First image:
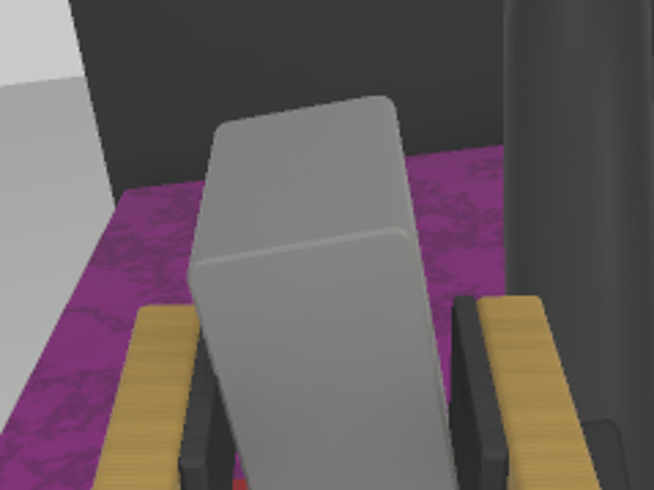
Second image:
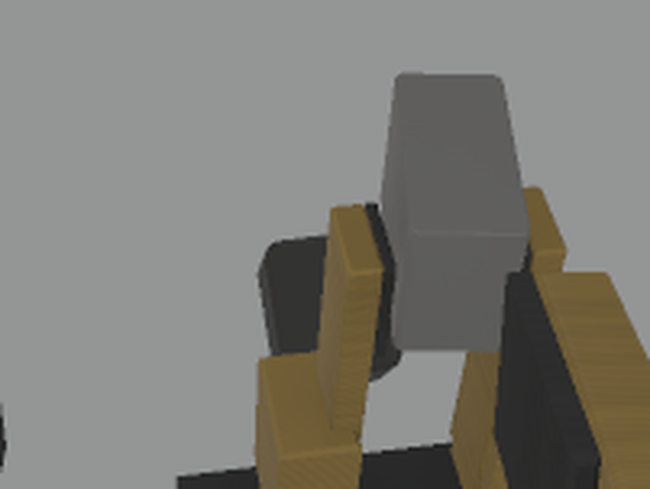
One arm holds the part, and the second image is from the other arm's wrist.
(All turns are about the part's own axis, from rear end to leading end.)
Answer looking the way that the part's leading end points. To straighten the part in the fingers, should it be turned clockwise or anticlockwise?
clockwise
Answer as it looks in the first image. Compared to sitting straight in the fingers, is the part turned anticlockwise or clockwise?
anticlockwise
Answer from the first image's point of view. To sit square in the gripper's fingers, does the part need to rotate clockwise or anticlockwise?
clockwise
